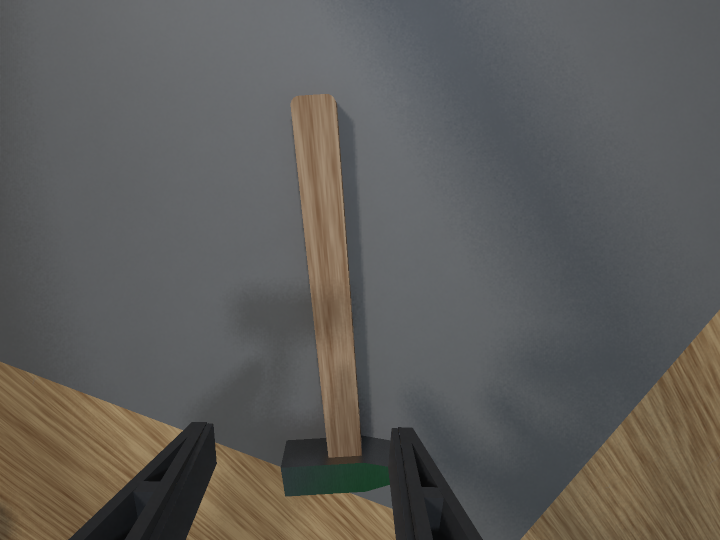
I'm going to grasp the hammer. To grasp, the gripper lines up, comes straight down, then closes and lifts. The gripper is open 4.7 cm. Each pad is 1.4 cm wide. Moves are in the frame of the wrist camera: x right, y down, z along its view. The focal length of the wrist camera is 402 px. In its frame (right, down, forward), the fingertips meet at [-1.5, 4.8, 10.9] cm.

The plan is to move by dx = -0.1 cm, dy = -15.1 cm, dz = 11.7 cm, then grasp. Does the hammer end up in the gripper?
No
